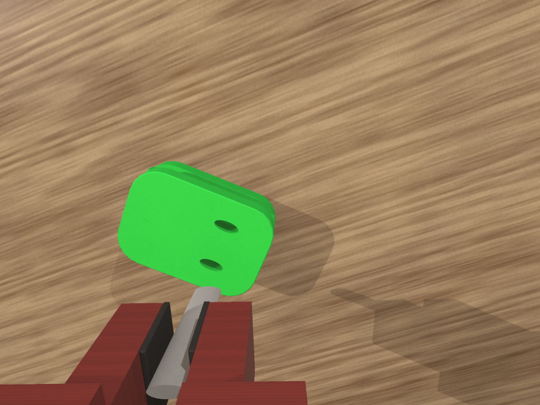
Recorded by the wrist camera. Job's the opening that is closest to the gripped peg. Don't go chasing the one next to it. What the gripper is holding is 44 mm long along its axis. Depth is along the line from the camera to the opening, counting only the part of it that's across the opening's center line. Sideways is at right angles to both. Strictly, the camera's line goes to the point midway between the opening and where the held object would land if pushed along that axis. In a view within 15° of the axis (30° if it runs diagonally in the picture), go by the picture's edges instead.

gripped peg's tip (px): x=208, y=291
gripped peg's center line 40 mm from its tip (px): x=172, y=378
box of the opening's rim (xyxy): [199, 258, 222, 271]
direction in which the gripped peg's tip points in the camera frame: [0.02, -0.23, 0.97]
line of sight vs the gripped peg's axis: 30°

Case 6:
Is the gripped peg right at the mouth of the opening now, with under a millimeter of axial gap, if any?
no
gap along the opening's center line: 18.8 mm
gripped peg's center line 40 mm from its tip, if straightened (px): x=169, y=389
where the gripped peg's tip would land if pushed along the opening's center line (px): x=218, y=264

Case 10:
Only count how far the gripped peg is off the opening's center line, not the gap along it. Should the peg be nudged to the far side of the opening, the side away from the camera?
Yes

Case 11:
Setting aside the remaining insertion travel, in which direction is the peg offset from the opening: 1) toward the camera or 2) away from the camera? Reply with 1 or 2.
1

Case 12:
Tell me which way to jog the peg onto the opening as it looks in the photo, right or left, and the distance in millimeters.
Left, 2.5 millimeters

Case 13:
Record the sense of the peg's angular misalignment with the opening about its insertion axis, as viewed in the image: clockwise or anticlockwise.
anticlockwise

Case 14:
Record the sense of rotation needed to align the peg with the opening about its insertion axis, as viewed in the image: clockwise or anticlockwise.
clockwise

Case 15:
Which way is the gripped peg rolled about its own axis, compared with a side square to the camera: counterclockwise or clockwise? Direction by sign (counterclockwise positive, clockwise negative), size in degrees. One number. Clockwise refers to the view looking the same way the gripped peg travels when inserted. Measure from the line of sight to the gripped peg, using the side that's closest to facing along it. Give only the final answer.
24

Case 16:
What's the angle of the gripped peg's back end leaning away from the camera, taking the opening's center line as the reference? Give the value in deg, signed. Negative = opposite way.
-4

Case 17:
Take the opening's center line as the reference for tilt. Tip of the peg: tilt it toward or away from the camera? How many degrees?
Toward, 4°
